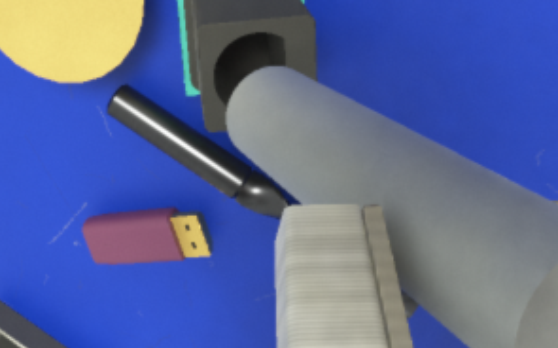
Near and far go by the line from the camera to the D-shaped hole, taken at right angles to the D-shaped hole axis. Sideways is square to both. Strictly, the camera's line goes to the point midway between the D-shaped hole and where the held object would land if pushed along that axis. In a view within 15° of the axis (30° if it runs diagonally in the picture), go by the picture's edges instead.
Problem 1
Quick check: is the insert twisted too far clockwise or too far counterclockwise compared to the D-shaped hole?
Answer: clockwise
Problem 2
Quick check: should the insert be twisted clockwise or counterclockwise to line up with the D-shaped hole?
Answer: counterclockwise
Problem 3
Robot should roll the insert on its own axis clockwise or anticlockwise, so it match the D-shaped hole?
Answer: anticlockwise
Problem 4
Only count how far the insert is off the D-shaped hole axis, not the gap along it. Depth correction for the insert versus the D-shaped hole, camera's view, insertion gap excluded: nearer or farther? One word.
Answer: nearer
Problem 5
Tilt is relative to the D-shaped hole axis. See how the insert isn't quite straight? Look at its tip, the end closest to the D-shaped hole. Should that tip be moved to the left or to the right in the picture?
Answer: Right
